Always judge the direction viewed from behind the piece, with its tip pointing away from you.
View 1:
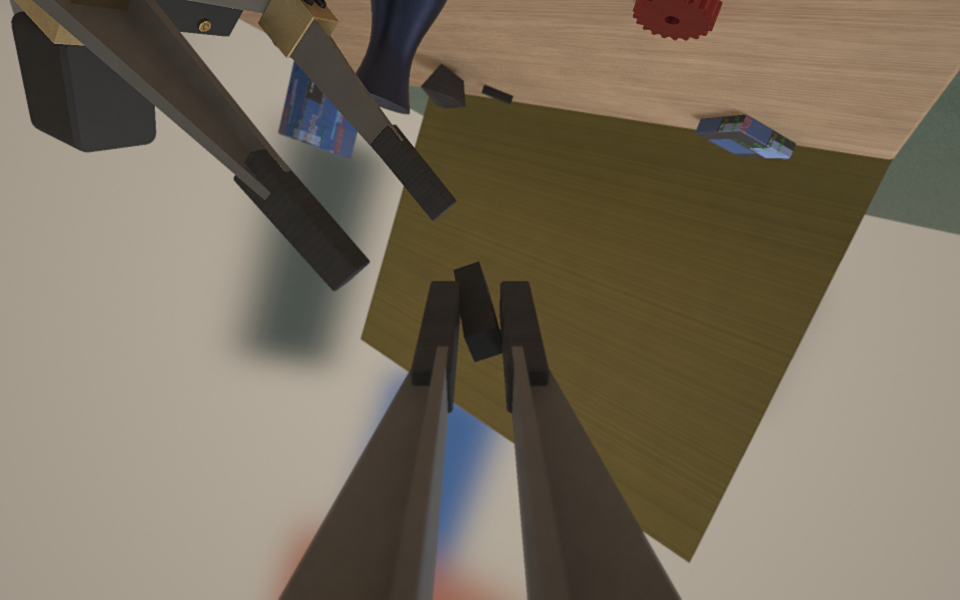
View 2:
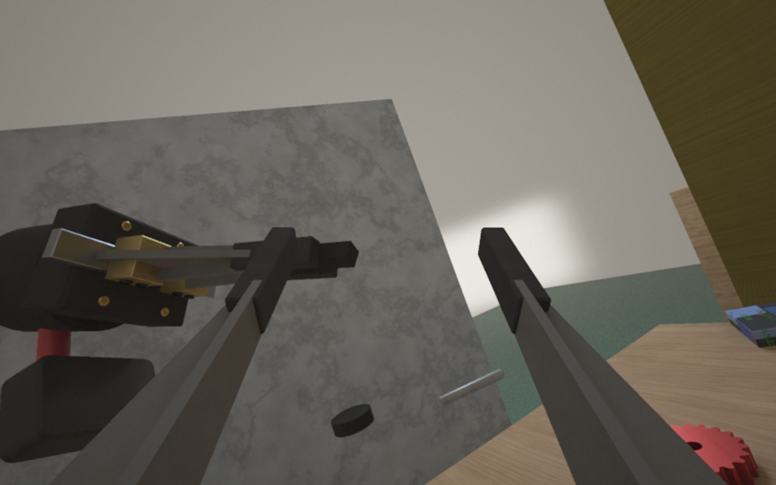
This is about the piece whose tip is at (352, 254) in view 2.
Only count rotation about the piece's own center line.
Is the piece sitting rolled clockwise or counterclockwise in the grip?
counterclockwise
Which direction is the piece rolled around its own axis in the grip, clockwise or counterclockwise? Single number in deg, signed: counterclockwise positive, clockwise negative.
17.5
